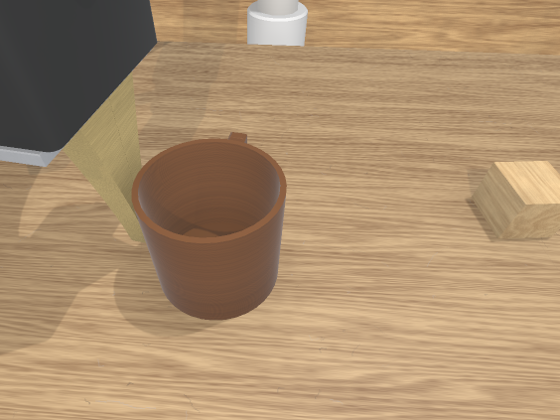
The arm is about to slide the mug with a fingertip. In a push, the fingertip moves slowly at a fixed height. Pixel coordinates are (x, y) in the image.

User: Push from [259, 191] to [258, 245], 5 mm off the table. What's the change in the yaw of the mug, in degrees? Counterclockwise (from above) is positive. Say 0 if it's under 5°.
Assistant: -20

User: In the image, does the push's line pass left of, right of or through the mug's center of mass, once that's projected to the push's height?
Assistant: Right of it

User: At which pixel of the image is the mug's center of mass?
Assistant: [218, 230]

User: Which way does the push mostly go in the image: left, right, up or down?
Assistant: down
